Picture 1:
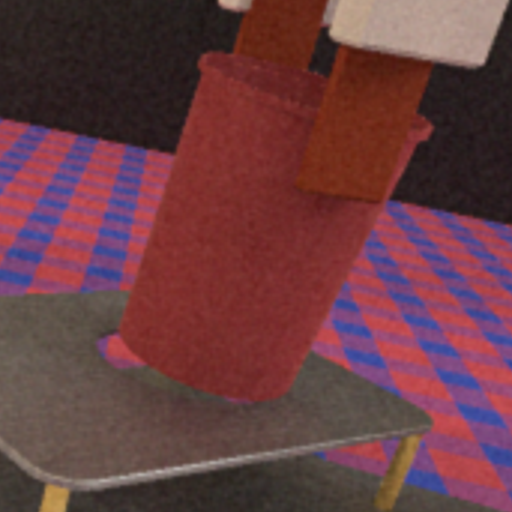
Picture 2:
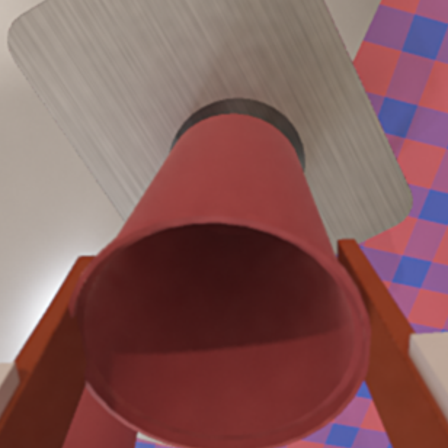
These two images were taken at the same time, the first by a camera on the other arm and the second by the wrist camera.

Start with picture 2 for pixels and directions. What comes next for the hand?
Swing the grasped part's back end 5° right and 3° closer to the camera, pivoting on its leading end. Shift the grasped part 2 mm right and 3 mm closer to the camera. Then guide it straight in.
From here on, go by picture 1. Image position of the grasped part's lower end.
[204, 353]
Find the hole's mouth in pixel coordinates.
[186, 361]
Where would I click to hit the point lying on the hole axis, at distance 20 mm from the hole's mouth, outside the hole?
[207, 292]
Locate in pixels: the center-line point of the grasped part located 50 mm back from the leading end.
[278, 175]
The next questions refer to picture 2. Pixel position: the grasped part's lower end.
[233, 178]
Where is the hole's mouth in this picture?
[237, 165]
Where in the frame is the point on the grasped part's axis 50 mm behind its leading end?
[223, 272]
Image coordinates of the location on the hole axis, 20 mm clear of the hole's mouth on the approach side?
[240, 187]
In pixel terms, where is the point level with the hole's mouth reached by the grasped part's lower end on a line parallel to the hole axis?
[233, 174]
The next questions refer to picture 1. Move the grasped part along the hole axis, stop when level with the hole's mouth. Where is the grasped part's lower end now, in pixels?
[200, 365]
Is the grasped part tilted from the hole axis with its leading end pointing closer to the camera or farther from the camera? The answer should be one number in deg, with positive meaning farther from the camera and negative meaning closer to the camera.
+3
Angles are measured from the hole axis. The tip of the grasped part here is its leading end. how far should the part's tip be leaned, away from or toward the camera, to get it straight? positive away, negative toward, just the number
-3°
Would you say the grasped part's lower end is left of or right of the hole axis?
Right
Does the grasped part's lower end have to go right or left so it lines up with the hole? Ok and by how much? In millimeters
Left, 4 mm
